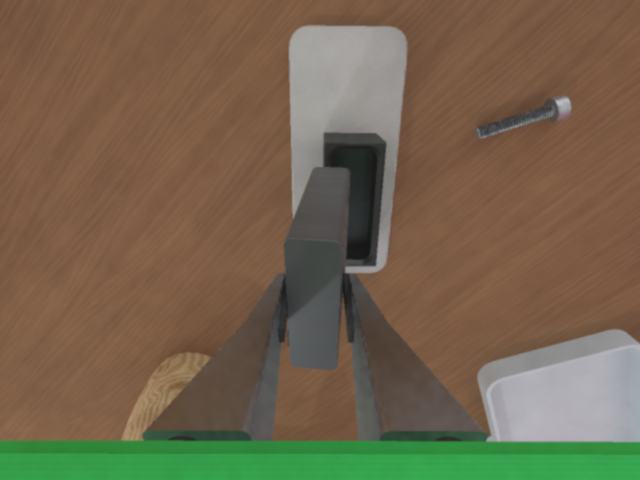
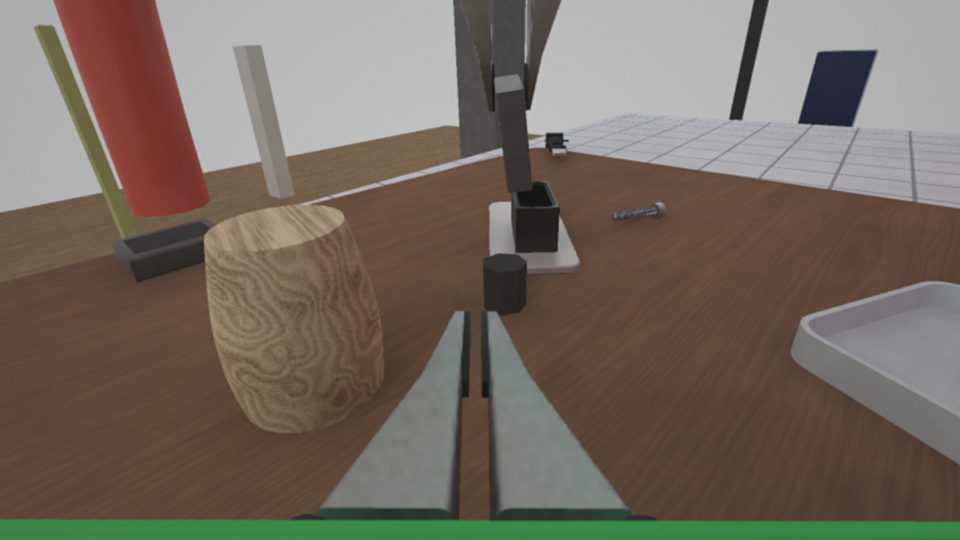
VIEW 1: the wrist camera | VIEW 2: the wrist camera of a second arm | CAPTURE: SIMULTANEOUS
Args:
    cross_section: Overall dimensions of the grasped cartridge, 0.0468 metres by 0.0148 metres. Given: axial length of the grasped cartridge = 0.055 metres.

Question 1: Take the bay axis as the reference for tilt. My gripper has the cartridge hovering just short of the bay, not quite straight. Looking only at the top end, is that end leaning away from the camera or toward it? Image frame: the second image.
Toward the camera.

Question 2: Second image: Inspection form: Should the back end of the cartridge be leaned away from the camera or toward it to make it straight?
The back end should be leaned 7° away from the camera.

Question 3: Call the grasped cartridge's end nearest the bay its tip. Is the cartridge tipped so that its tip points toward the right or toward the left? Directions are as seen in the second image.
Its tip points toward the right.

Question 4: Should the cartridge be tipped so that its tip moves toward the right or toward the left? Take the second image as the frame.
Its tip should move toward the left.

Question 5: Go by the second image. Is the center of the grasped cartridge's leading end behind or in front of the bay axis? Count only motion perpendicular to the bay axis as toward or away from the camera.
In front

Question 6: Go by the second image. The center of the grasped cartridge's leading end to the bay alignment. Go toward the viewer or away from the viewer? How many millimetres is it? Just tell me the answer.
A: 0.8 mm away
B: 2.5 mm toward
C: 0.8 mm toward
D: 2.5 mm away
D
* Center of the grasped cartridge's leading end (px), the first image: [329, 222]
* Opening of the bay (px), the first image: [352, 209]
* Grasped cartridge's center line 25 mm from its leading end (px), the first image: [323, 254]
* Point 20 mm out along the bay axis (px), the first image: [356, 226]
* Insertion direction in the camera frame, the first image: [0.00, -0.41, 0.91]
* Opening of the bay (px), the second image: [533, 193]
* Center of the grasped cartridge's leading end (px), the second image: [517, 177]
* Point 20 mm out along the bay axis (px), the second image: [534, 161]
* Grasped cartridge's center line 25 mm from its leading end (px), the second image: [513, 136]
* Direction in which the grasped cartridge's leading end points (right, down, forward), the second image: [0.14, 0.84, 0.53]
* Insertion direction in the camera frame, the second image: [0.03, 0.90, 0.44]
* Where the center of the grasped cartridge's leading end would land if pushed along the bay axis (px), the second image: [517, 194]
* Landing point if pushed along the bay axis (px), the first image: [329, 212]

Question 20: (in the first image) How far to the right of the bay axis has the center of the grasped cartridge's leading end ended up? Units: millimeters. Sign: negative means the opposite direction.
-10.2

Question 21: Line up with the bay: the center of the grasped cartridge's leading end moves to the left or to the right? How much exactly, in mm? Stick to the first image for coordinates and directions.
10.2 mm right
